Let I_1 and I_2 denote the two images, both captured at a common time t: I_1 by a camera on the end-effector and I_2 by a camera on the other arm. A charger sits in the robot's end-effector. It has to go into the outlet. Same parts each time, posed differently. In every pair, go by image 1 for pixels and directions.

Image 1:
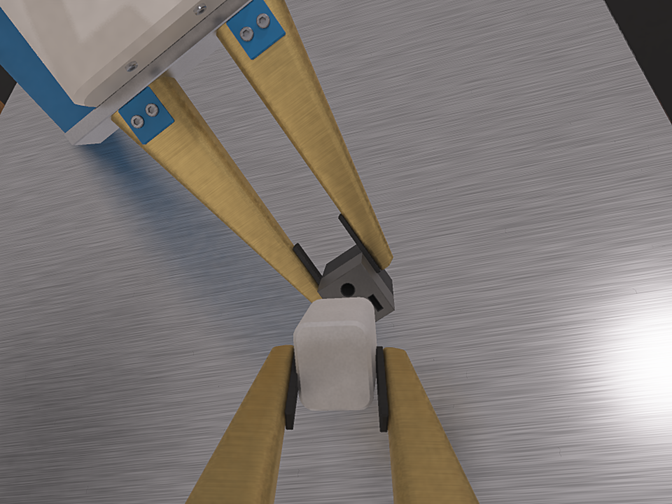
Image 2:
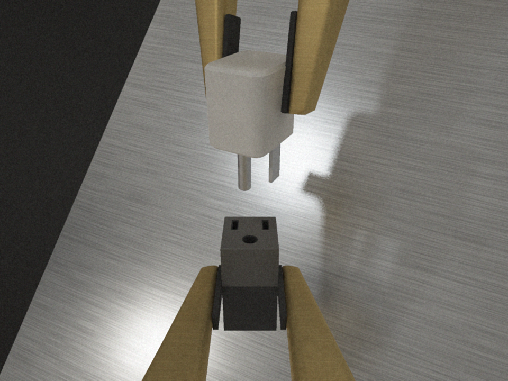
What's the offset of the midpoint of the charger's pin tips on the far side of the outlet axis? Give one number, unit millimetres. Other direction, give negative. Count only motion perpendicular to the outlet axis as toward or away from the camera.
-0.3

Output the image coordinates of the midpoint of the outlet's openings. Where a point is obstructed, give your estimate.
(355,301)

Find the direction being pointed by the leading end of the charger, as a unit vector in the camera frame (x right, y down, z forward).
[0.13, -0.18, 0.98]

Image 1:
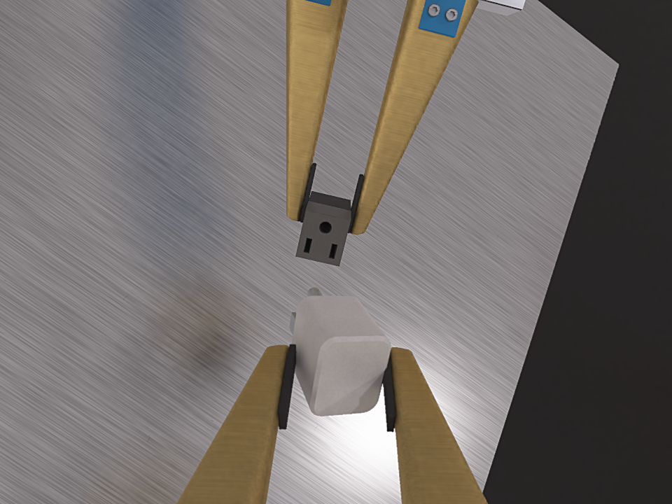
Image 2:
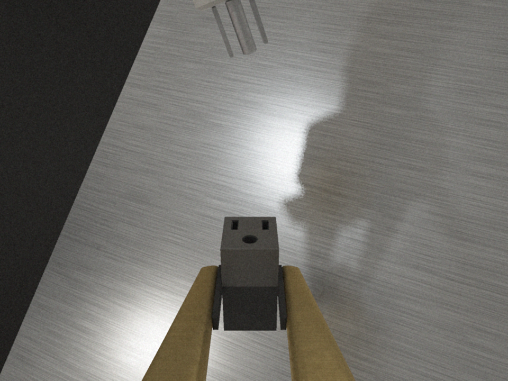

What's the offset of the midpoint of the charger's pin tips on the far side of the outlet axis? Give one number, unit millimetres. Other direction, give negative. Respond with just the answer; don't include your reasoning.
4.4

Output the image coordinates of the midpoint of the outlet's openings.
(322,238)

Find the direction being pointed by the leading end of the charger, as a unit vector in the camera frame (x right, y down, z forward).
[-0.31, -0.38, 0.87]

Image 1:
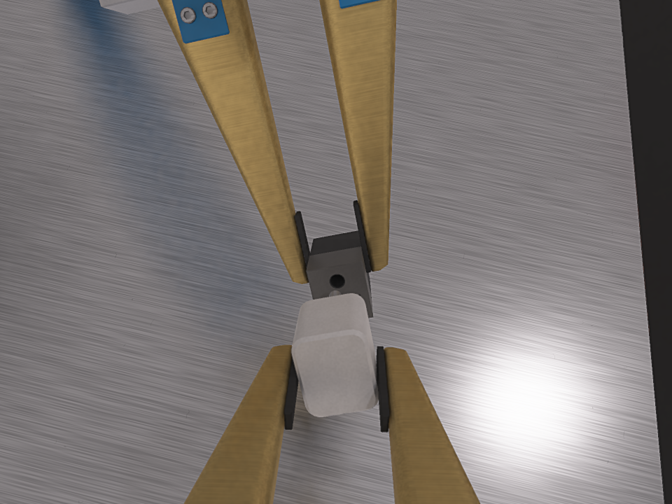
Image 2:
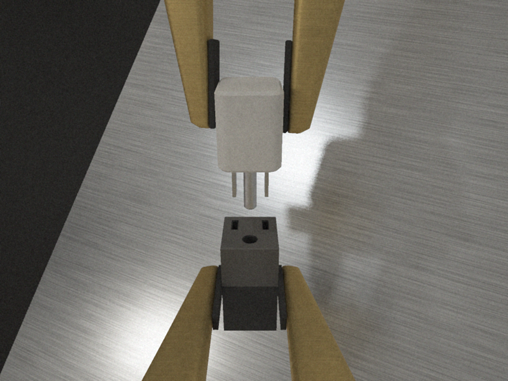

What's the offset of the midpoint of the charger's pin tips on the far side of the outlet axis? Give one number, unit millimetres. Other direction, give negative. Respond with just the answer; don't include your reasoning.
-0.1

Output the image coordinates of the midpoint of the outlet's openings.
(340,294)

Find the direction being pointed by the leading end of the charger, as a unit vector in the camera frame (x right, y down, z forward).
[0.02, -0.33, 0.94]

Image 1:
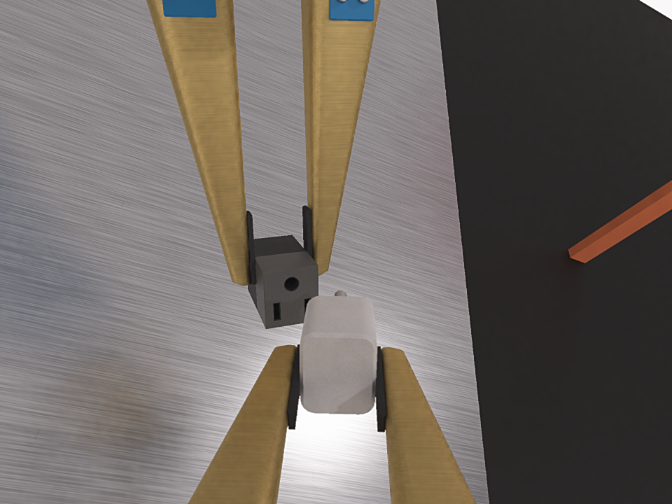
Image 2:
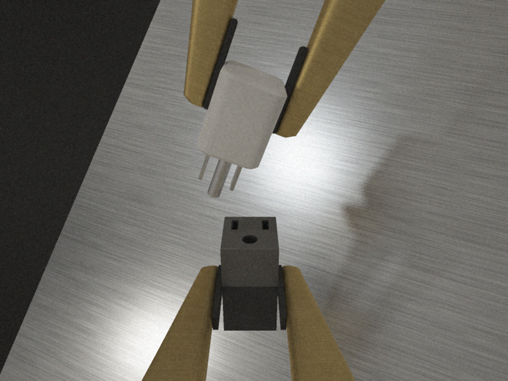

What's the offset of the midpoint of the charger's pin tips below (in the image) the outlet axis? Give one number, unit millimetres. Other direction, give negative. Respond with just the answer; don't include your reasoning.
-1.8

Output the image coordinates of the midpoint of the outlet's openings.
(292,297)

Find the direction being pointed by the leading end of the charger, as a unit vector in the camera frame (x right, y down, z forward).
[0.02, -0.33, 0.94]

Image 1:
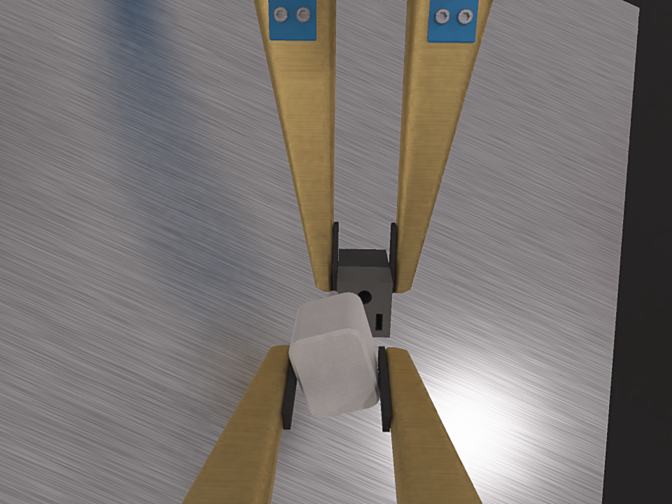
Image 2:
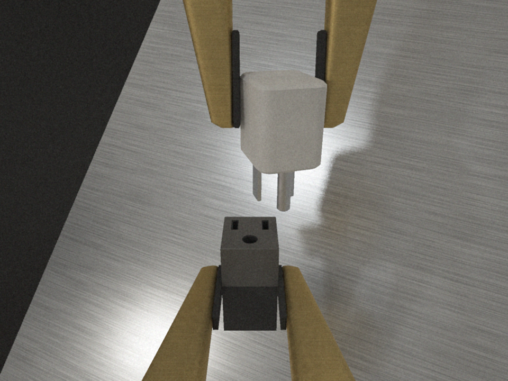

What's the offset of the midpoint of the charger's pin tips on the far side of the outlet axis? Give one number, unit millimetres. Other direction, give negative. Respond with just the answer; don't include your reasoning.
-8.8

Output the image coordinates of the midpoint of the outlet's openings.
(363,310)

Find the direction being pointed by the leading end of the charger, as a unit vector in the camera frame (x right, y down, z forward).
[0.02, -0.33, 0.94]
